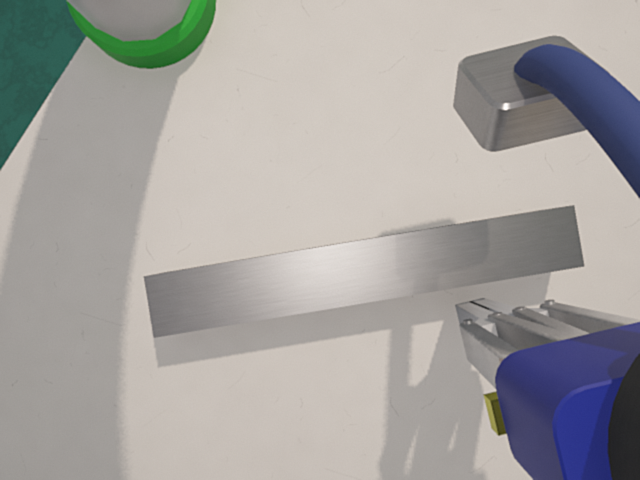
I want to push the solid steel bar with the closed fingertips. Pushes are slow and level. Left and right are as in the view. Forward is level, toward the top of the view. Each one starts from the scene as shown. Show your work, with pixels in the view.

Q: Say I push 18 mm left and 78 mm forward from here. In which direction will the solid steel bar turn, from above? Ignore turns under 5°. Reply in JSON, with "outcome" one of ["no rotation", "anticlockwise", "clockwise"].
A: Center of mass: (361, 269)
Path: (472, 313) to (443, 190)
Looking along the push, its line passes 62 mm right of the center of mass.
Pushing on the right turns it counterclockwise.
Answer: {"outcome": "anticlockwise"}

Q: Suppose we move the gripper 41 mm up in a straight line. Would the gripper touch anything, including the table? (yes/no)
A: Path of the gripper's tip: (472, 313) to (504, 328)
Height above the table: 13 mm to 54 mm
Nothing is in the way.
Answer: no

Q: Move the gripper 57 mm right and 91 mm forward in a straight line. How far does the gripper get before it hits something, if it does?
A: Path of the gripper's tip: (472, 313) to (562, 169)
Height above the table: 13 mm to 13 mm
After 16 mm, a finger hits the solid steel bar at (512, 278).
Answer: About 16 mm

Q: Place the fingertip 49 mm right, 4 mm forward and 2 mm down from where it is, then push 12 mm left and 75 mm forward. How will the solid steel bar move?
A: Center of mass: (361, 269)
Path: (548, 306) to (529, 189)
Looking along the push, its line passes 114 mm right of the center of mass.
Pushing on the right turns it counterclockwise.
Answer: It slides, and turns counterclockwise by about 20° (seen from above).

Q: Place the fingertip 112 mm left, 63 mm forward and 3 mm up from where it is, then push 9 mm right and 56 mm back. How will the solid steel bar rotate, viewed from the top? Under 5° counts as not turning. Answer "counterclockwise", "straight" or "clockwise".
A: Center of mass: (361, 269)
Path: (295, 213) to (310, 303)
Looking along the push, its line passes 35 mm right of the center of mass.
Pushing on the right turns it counterclockwise.
Answer: counterclockwise

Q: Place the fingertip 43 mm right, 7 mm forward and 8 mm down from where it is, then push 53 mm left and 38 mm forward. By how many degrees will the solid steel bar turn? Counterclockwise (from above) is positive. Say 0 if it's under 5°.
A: Center of mass: (361, 269)
Path: (533, 300) to (452, 241)
Looking along the push, its line passes 50 mm right of the center of mass.
Pushing on the right turns it counterclockwise.
Answer: 14
